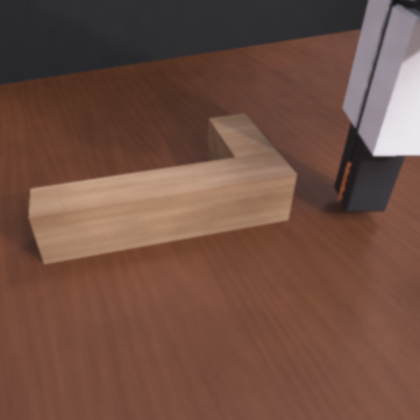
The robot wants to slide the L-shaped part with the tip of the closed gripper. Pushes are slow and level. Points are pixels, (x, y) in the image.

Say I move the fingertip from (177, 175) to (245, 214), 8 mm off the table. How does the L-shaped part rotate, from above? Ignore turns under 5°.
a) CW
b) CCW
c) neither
a
